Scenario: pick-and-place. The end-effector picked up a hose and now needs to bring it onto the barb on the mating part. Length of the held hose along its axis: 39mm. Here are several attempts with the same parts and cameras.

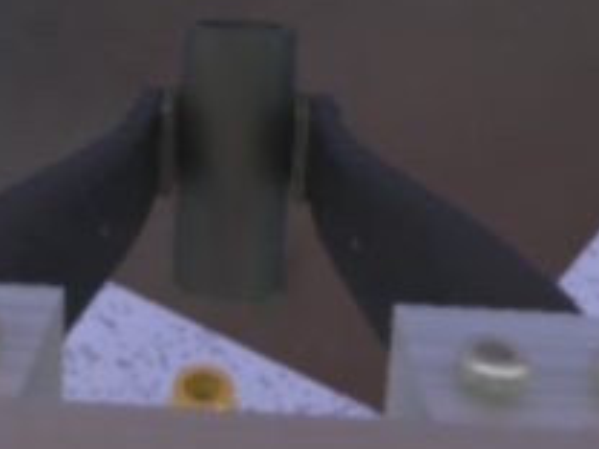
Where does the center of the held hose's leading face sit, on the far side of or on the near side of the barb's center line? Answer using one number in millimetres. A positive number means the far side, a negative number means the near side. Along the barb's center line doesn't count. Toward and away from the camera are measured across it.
1.3
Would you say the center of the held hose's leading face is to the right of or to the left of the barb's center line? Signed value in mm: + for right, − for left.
3.2
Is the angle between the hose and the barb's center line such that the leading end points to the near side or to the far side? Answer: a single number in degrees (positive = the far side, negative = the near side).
-16
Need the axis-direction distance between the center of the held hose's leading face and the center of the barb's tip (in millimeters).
20.3 mm

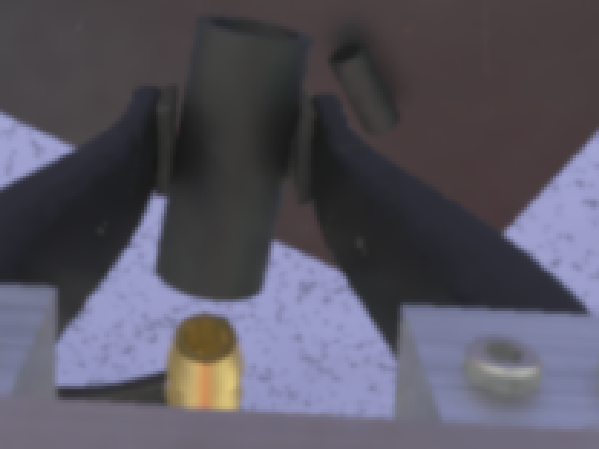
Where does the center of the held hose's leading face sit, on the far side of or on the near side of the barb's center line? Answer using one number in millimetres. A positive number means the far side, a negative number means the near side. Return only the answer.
3.8
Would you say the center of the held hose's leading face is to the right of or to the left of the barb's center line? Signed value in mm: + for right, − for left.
0.3
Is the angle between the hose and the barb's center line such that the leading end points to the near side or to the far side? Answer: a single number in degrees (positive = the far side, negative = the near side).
-23
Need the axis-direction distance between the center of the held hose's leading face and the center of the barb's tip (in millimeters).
9.3 mm

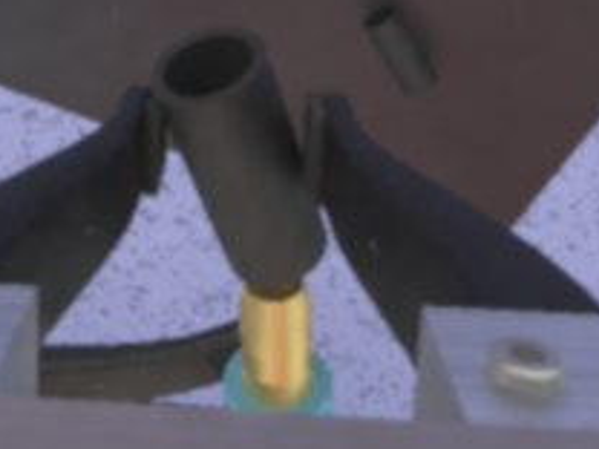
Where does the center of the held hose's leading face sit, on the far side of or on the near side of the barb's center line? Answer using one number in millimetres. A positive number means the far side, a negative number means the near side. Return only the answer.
1.9
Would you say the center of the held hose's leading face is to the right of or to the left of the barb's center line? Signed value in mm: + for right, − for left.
0.7
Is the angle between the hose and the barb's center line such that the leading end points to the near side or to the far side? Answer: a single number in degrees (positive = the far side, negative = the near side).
3
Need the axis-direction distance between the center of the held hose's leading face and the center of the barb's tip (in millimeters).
5.7 mm

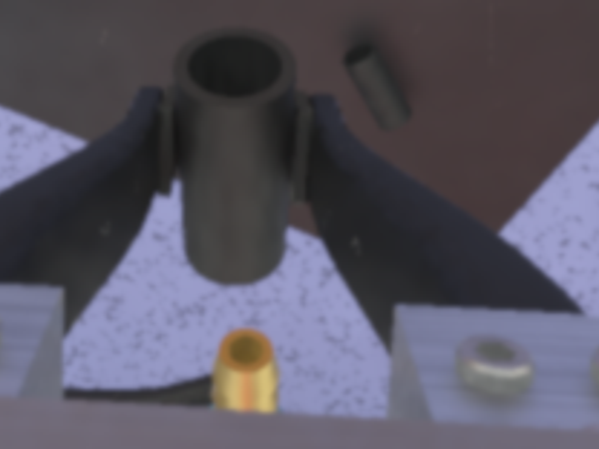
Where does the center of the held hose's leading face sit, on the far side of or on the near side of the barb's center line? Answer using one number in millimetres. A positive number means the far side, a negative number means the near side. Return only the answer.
0.9
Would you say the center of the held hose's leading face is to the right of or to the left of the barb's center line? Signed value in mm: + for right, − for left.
-1.9
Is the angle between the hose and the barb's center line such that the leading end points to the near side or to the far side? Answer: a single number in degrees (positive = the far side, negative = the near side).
5
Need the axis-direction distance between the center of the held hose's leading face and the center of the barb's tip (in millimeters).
26.2 mm

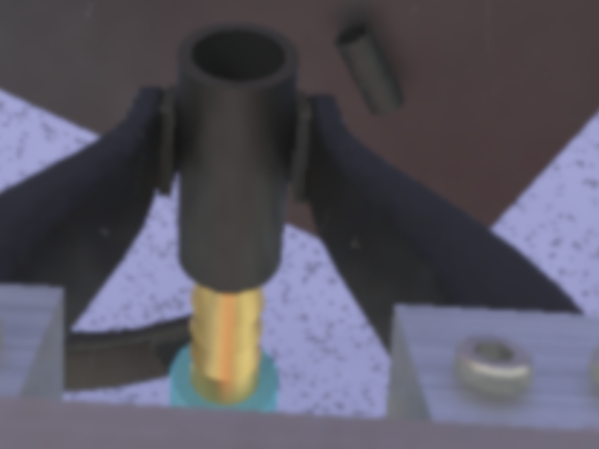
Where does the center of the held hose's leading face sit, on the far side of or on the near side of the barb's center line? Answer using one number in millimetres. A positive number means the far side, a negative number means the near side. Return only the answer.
0.0
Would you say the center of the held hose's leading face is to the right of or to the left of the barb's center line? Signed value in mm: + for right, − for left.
0.0
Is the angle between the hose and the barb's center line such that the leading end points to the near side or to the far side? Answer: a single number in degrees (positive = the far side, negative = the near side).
0
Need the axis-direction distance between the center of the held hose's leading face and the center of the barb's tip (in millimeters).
4.0 mm

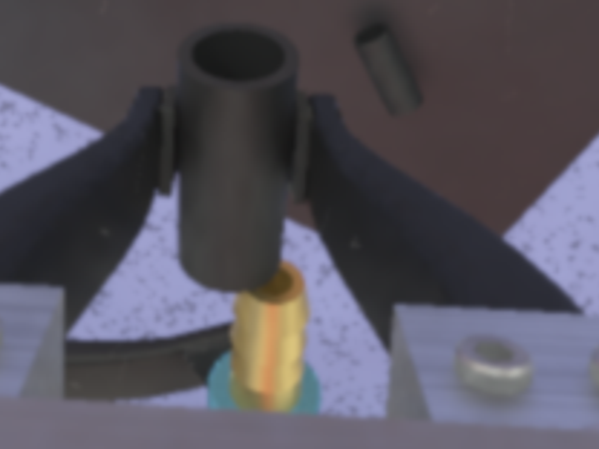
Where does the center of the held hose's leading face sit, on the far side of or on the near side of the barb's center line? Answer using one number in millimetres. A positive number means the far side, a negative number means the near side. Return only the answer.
4.5
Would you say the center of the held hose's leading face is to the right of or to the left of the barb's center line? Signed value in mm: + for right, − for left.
-7.3
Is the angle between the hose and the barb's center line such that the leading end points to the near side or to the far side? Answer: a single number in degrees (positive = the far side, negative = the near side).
0
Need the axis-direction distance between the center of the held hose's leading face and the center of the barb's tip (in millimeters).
0.4 mm

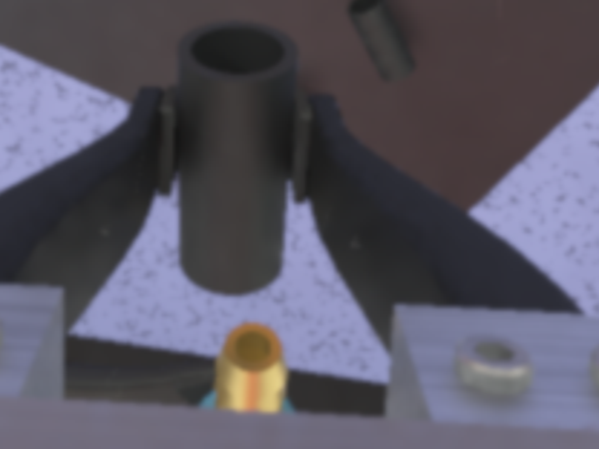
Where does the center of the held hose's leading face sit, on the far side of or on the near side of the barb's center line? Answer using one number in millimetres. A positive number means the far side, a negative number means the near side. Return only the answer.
3.2
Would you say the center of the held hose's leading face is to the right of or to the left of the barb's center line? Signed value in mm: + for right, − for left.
-4.5
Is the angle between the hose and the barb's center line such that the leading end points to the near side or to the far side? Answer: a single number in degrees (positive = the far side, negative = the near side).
-9
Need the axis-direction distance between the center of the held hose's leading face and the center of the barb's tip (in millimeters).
19.5 mm

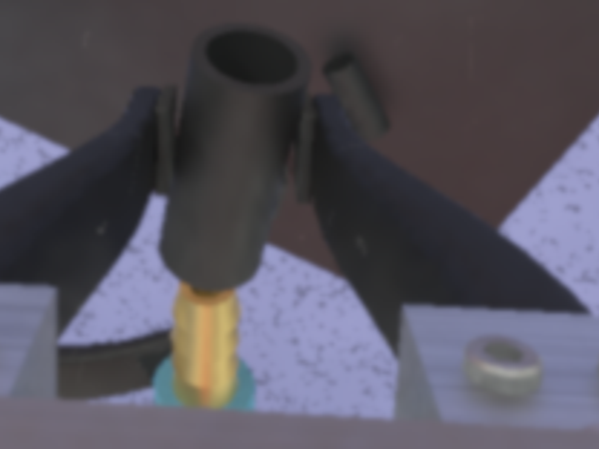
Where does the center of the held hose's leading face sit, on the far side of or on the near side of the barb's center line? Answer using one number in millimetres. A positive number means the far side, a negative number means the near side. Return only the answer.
-7.0
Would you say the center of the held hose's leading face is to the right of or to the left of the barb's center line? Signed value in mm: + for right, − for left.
0.3
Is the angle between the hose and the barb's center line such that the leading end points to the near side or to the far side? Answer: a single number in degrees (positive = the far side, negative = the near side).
2
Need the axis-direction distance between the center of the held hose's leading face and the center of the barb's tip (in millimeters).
14.6 mm
